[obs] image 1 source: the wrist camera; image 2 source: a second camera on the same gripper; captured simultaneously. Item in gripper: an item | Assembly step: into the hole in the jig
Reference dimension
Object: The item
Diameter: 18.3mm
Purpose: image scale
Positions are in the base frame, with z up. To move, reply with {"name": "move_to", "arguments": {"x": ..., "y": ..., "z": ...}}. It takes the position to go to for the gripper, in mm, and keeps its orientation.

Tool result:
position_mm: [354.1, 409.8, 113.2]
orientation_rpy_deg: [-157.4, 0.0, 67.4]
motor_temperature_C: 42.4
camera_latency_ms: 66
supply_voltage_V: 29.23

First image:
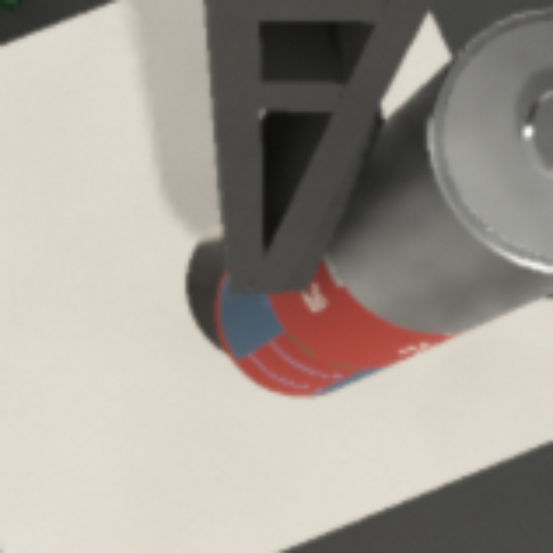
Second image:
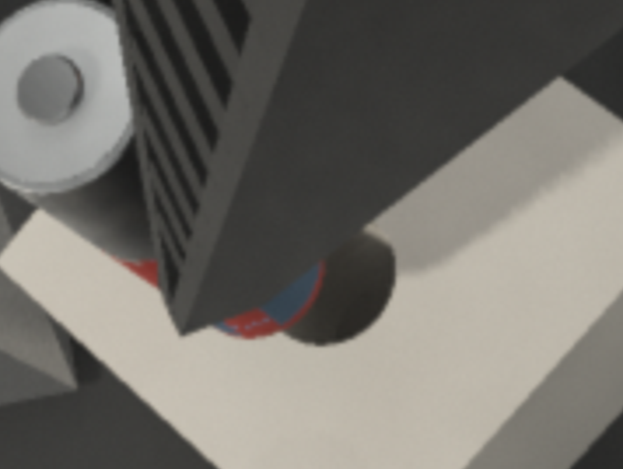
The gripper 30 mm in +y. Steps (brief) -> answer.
Now at [354.1, 409.8, 113.2]
Move by [0.0, 30.0, 0.0]
x: 354.1 + 0.0 = 354.1
y: 409.8 + 30.0 = 439.8
z: 113.2 + 0.0 = 113.2
Answer: {"name": "move_to", "arguments": {"x": 354.1, "y": 439.8, "z": 113.2}}
